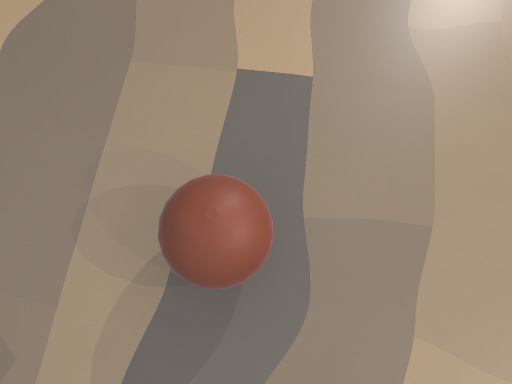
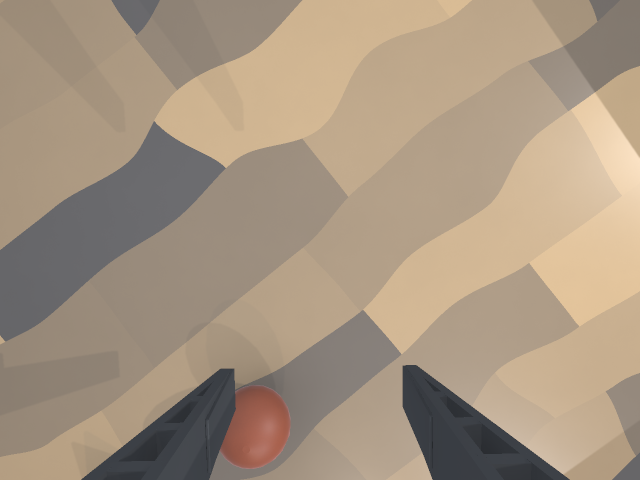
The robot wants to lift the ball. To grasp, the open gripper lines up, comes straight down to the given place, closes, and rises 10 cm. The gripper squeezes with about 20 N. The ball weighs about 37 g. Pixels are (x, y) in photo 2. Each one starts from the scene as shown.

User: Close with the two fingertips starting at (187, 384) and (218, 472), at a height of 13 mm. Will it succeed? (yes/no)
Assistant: no

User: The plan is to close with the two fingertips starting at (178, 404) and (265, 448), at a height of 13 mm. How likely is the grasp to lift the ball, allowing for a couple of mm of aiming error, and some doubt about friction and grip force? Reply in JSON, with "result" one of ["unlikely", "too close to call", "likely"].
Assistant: {"result": "unlikely"}

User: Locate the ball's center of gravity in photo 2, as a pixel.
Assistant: (253, 425)
